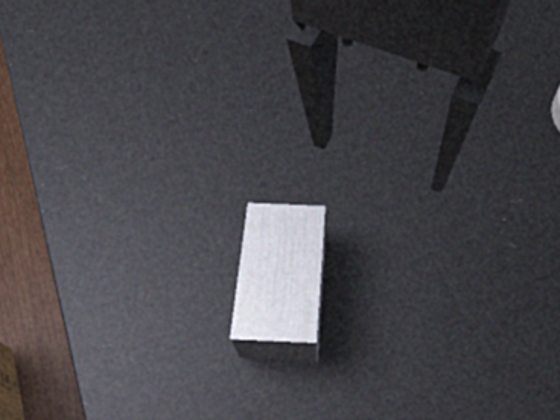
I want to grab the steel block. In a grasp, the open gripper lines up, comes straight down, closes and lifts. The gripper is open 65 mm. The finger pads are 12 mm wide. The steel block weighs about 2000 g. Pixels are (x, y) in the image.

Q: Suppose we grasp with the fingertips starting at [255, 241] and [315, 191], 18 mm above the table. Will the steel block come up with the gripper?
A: No.
